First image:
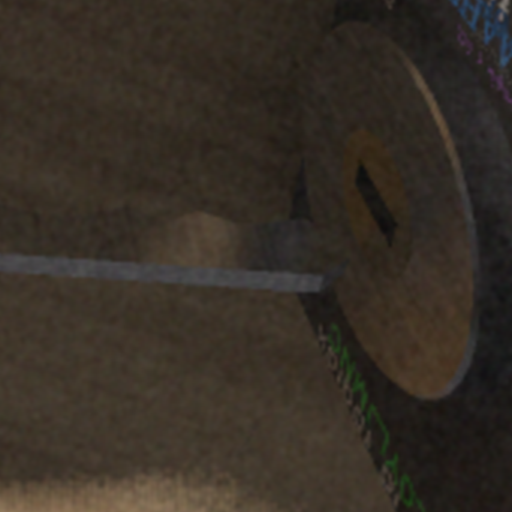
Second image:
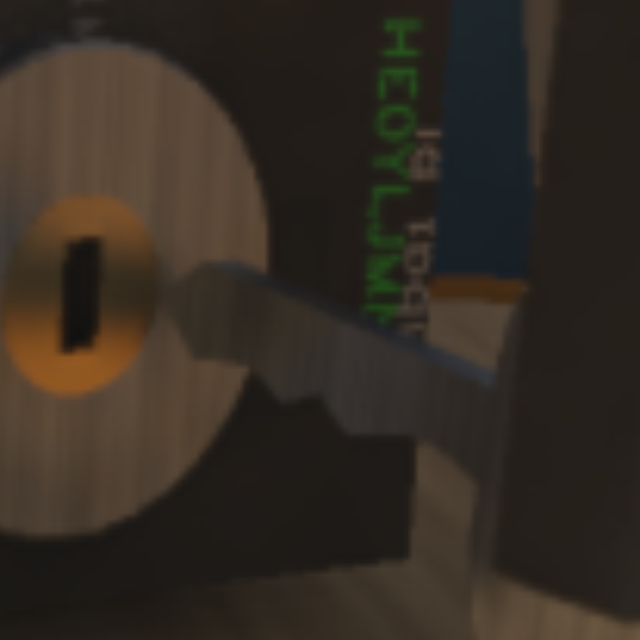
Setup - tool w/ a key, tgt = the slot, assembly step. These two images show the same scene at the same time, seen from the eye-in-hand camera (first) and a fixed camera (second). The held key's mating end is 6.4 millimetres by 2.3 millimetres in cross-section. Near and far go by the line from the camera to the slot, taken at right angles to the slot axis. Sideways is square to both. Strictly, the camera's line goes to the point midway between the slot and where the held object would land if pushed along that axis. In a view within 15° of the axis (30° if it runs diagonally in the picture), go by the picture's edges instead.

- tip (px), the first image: (343, 256)
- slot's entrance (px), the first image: (375, 203)
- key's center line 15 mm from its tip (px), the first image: (177, 245)
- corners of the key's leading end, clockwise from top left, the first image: (343, 239), (350, 256), (343, 273), (336, 256)
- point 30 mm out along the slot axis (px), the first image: (31, 233)
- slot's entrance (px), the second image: (80, 294)
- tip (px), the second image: (186, 298)
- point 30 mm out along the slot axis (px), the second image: (422, 372)
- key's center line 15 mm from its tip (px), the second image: (328, 363)
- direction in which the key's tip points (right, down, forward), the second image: [-0.42, -0.33, 0.84]
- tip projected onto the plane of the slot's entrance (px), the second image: (172, 295)
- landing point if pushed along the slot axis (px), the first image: (357, 255)

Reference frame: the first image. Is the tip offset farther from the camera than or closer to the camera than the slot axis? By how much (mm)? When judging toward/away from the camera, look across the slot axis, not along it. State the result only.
6.1 mm farther

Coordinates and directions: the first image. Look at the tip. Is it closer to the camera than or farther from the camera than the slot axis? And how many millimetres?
6.1 mm farther

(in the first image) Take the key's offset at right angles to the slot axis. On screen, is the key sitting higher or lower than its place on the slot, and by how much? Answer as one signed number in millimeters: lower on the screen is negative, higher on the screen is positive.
-4.1 mm
